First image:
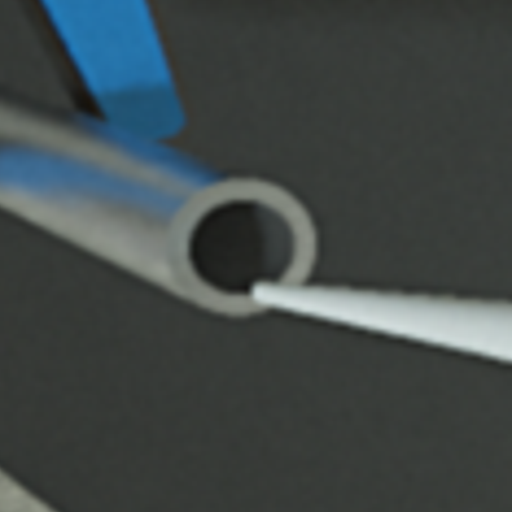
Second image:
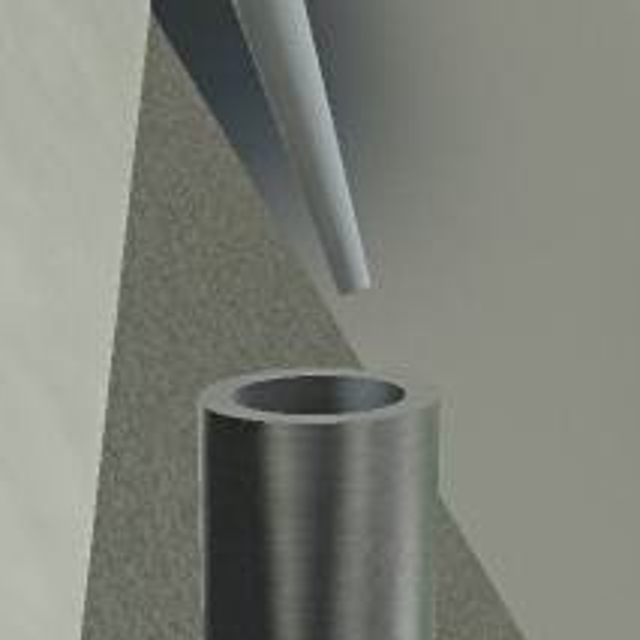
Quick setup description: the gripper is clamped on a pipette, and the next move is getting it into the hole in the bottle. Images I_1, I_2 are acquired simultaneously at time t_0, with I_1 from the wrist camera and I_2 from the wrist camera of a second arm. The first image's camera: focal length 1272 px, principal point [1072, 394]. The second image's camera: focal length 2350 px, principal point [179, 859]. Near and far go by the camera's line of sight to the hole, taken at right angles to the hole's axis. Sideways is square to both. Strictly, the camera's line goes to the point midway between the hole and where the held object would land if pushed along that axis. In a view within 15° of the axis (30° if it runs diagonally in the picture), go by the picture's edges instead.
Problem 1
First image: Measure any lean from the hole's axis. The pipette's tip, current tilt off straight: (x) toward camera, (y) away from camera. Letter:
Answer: x
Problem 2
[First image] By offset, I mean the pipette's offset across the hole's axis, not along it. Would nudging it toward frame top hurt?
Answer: No
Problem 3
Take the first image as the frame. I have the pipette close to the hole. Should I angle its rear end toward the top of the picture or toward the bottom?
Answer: Bottom
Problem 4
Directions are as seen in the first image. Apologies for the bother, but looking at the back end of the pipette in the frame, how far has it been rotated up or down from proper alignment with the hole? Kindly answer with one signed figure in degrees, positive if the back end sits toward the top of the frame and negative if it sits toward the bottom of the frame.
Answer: +12°
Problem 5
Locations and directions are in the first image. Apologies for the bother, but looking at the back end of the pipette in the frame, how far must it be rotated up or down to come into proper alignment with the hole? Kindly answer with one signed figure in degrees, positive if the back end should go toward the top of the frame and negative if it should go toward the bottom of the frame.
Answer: -12°
